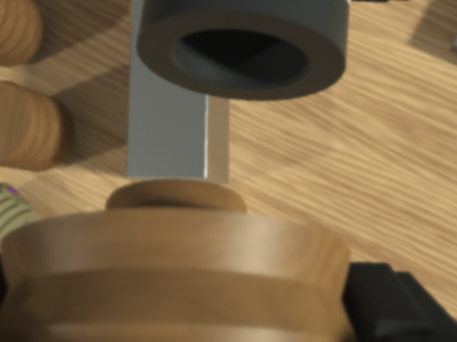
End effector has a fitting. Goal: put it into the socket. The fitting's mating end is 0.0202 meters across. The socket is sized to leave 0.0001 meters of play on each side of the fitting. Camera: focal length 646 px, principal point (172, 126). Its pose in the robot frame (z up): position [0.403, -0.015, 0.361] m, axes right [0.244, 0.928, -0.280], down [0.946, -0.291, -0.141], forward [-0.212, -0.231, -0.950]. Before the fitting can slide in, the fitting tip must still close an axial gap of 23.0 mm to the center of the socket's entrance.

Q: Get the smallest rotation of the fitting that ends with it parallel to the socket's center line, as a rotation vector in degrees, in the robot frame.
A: [3, 3, -8]
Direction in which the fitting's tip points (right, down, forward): [0.03, -0.91, 0.42]
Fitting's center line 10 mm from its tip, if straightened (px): (166, 272)
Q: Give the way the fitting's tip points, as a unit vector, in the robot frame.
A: [-0.94, 0.19, -0.27]
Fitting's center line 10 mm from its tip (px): (174, 271)
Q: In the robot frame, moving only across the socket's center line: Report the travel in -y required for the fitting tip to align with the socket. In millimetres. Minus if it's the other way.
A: -5.8
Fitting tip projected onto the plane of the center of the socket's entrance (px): (196, 56)
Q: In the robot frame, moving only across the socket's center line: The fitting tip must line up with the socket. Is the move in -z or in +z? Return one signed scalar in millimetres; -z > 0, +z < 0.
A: 1.7
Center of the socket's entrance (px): (238, 62)
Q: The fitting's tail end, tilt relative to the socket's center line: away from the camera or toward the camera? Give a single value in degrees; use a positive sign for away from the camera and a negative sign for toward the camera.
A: -6
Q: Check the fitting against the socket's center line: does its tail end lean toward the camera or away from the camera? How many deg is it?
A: 6° toward
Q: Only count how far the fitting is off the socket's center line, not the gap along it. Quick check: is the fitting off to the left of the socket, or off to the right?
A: It's off to the left.
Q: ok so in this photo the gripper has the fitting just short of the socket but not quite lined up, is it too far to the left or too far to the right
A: too far to the left
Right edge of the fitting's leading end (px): (242, 203)
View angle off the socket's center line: 65°
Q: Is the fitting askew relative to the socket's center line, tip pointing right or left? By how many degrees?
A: 7° left
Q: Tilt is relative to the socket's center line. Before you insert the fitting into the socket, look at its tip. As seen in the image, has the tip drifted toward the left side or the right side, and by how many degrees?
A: The left side, 7 degrees
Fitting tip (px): (176, 201)
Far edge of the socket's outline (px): (233, 86)
